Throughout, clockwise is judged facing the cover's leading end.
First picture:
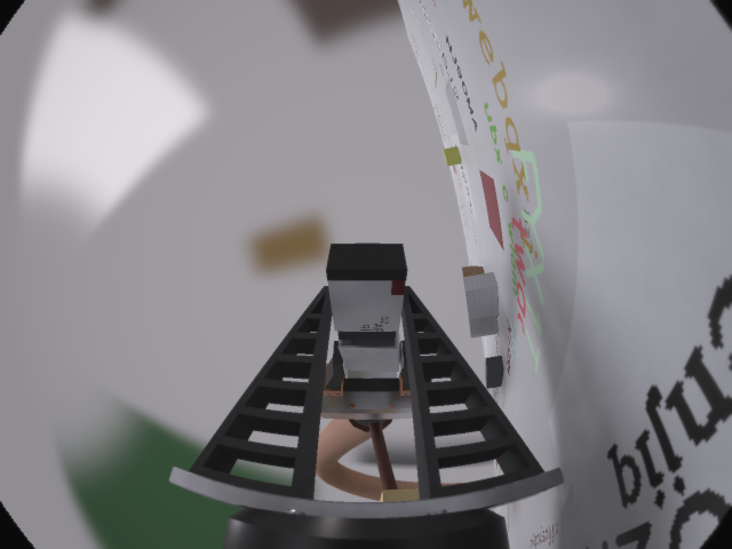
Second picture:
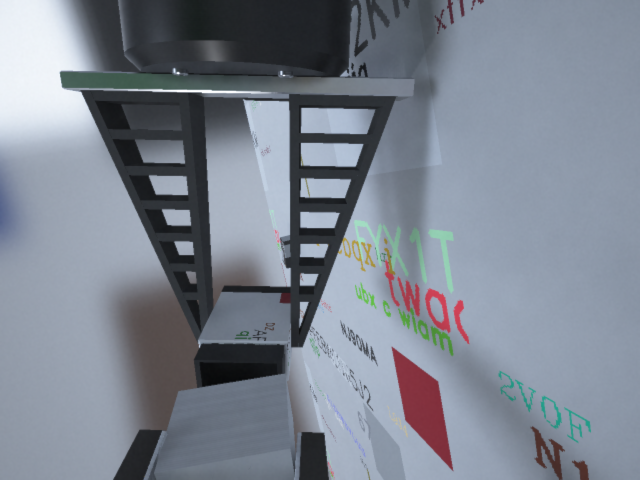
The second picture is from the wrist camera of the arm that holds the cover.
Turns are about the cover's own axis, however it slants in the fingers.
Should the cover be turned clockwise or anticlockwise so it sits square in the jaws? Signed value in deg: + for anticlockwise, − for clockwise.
7
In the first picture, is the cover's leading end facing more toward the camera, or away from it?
toward
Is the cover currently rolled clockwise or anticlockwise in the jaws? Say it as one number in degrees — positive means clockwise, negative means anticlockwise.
7
